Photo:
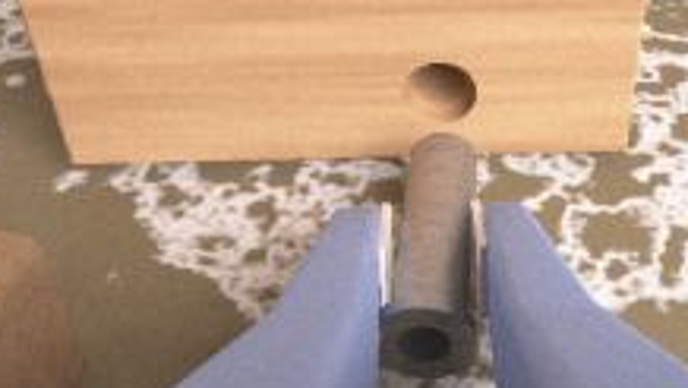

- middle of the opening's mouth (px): (439, 94)
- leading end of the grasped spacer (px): (444, 159)
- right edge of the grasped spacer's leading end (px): (477, 159)
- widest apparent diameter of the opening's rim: 75 px
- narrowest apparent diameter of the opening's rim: 61 px
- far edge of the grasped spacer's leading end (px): (445, 184)
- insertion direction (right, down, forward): [-0.06, -0.71, 0.70]
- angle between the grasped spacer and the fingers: 25 degrees
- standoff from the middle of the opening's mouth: 8.8 mm
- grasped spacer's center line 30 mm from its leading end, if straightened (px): (451, 327)
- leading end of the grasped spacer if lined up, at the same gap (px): (441, 134)
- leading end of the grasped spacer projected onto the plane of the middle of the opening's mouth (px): (442, 119)
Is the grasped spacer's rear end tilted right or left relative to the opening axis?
left
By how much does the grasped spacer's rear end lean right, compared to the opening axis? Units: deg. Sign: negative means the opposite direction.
-6
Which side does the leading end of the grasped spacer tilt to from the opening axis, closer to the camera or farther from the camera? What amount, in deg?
0 degrees
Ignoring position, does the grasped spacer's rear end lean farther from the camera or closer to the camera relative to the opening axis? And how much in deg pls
0 degrees
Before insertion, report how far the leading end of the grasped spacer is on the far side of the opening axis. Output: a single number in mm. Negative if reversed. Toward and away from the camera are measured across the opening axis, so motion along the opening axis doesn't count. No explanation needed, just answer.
+4.2
